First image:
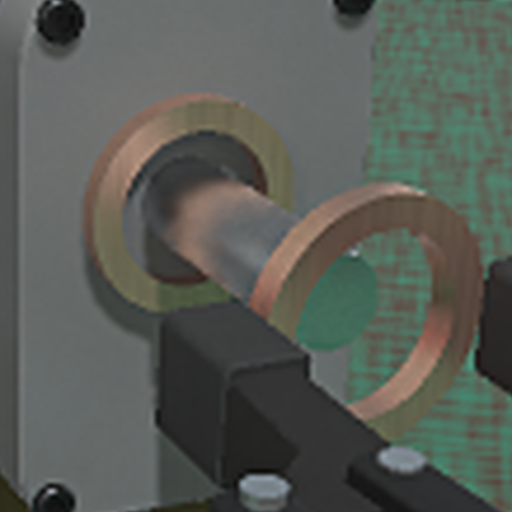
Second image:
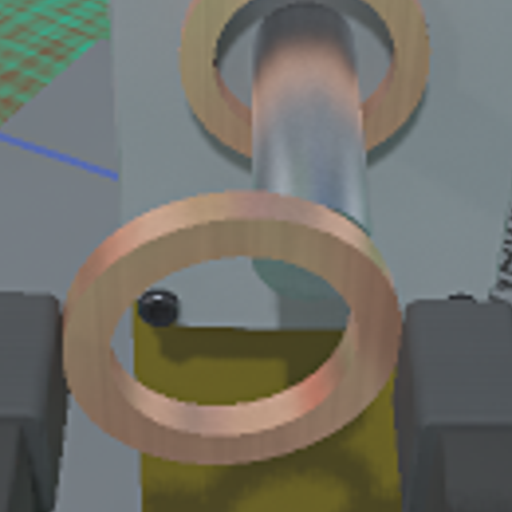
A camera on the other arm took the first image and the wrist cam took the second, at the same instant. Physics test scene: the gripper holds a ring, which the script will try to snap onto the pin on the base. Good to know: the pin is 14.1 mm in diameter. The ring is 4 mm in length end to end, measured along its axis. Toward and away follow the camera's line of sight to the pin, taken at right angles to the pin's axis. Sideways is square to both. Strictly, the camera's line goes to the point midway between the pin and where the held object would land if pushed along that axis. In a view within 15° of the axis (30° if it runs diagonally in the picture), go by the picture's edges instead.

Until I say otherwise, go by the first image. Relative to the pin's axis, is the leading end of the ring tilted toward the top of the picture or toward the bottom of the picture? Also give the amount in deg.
down, 4 deg
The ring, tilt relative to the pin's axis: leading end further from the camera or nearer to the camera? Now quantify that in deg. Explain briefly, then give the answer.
If it were straight, the ring would be seen about 39° from end-on
It's seen about 45° from end-on
Its rear end leans 45 - 39 = 6° further from the camera, so its leading end points nearer to the camera
=> nearer, 6 deg
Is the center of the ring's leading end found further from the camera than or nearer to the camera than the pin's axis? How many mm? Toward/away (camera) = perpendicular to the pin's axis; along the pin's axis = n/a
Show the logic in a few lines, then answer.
The first image: leading end at (353, 315), pin at (333, 302)
The second image: leading end at (229, 322), pin at (312, 255)
Let g be the gap along the axis, d the offset away from the first image's camera, and s the offset downward in the first image
s ≈ -0.1 mm
In the first image it looks 2.9 mm out along the axis: 0.63 g + 0.78 d = 2.9
In the second image it looks -8.7 mm across the axis (right is positive): 0.75 d - 0.66 s = -8.7
Solving: g = 19.1 mm, d = -11.7 mm
=> nearer, 11.7 mm
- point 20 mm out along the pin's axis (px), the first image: (417, 359)
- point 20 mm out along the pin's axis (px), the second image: (318, 379)
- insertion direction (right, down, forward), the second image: [0.01, -0.70, 0.72]
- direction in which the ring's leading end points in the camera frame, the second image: [-0.11, -0.70, 0.71]
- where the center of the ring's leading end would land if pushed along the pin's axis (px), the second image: (232, 205)
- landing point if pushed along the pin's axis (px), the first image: (275, 262)
